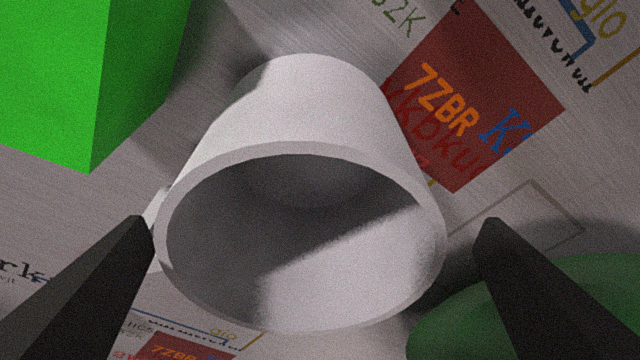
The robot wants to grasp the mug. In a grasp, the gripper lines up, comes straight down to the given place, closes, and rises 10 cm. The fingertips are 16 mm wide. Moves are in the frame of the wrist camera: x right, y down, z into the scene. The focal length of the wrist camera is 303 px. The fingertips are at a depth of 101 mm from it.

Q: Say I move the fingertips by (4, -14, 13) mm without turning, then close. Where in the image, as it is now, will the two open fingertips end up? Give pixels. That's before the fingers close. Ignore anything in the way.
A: (179, 188) and (470, 190)

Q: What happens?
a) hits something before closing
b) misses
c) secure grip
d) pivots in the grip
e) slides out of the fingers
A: c
